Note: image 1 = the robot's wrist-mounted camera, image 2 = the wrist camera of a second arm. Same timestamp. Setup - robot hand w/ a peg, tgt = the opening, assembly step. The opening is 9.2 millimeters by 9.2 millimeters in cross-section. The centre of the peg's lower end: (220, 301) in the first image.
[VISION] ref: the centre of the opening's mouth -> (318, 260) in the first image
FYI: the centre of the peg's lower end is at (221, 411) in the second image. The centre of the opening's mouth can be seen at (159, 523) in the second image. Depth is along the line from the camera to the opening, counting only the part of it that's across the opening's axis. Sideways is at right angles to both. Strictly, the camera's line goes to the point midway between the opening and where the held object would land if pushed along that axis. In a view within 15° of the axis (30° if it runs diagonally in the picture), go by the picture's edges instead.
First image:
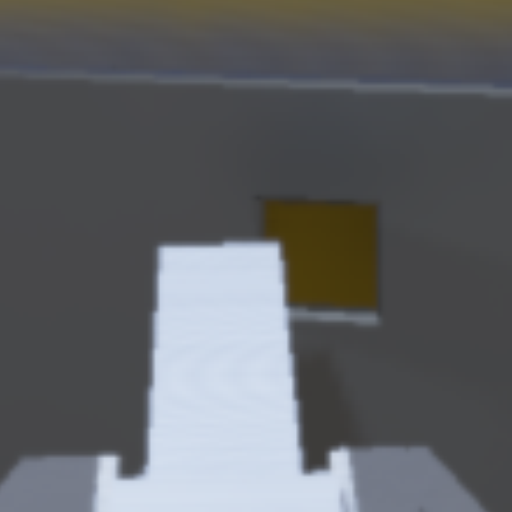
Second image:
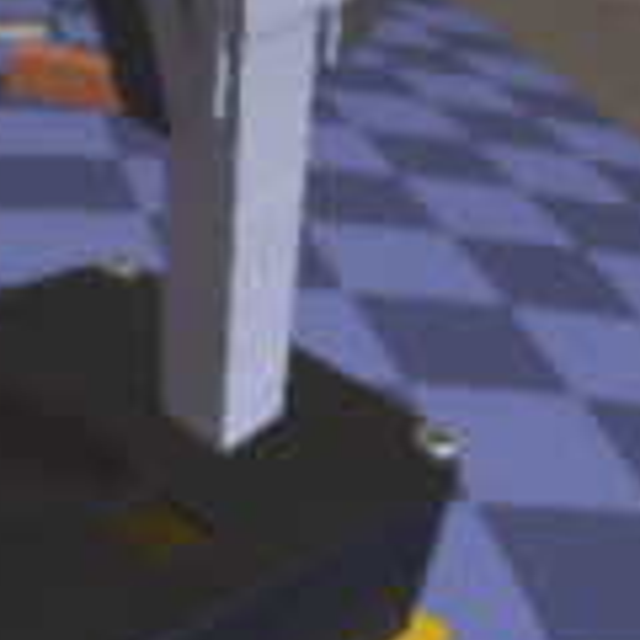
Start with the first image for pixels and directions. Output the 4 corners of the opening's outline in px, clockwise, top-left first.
(260, 202), (375, 208), (374, 317), (263, 310)
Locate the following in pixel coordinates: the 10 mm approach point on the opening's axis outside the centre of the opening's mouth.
(291, 313)
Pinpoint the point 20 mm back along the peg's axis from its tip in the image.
(222, 396)
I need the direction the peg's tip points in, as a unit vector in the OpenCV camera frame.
[0.04, -0.49, 0.87]
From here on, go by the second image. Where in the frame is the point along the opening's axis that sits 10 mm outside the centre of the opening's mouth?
(169, 447)
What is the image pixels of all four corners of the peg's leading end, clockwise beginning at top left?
(162, 410), (220, 370), (280, 413), (222, 455)
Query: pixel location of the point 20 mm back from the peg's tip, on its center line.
(229, 263)
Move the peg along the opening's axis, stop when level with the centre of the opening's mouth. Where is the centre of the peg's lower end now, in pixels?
(204, 521)
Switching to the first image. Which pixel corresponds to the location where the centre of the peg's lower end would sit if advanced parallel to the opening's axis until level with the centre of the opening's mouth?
(264, 225)
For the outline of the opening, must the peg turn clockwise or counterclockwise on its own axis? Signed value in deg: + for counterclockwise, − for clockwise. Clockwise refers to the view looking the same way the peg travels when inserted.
0
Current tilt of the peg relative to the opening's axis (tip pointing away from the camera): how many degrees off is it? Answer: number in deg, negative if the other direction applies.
12
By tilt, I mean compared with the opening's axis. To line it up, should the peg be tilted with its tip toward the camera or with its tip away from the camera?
Tilt it 12° with its tip toward the camera.
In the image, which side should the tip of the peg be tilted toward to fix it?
Right
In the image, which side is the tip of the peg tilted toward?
Left
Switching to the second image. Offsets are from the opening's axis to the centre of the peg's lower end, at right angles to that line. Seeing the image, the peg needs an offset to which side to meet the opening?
The left
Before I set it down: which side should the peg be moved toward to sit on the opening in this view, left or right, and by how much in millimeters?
Left, 4.8 millimeters
